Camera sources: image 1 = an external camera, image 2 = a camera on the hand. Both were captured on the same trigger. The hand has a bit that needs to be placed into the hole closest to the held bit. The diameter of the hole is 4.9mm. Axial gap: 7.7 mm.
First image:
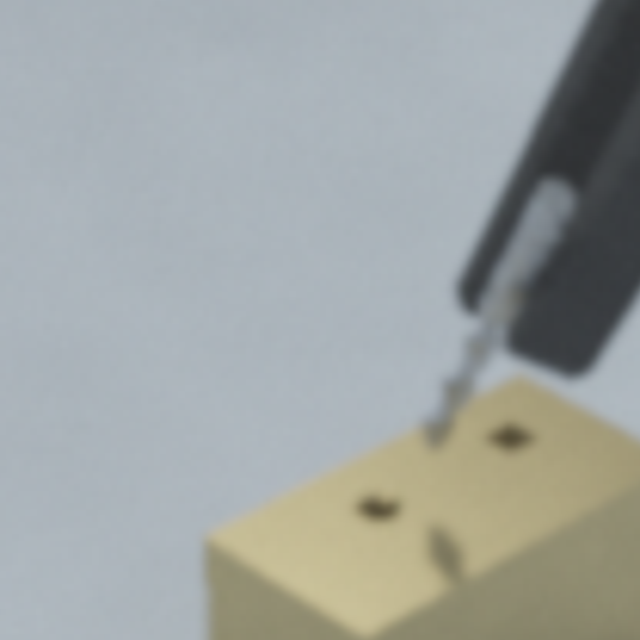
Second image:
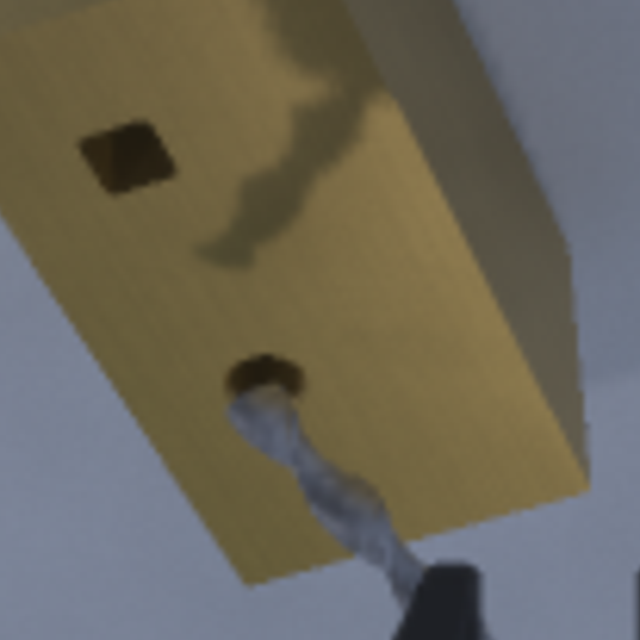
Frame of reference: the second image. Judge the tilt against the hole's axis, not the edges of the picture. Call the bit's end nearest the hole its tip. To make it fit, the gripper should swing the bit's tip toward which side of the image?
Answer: Right
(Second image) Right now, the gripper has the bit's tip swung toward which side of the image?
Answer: Left
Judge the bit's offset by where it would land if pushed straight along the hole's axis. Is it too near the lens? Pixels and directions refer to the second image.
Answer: Yes
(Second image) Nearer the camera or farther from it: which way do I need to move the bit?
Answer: Farther from it.
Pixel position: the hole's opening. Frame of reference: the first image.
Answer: (379, 507)
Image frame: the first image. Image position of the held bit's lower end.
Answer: (430, 436)
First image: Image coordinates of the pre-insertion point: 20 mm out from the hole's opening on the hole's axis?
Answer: (381, 357)
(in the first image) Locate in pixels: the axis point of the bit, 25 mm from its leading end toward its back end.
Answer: (483, 337)
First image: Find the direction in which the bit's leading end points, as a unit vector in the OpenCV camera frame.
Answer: [-0.29, 0.43, 0.85]
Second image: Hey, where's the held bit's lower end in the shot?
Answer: (252, 399)
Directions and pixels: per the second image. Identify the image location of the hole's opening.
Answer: (265, 385)
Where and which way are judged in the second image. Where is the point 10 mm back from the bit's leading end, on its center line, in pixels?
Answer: (338, 495)
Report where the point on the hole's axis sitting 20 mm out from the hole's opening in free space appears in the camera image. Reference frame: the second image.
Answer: (258, 614)
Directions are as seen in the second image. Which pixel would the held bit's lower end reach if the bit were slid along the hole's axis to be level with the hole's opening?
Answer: (255, 315)
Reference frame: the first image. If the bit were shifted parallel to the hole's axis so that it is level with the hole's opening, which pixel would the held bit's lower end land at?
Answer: (429, 493)
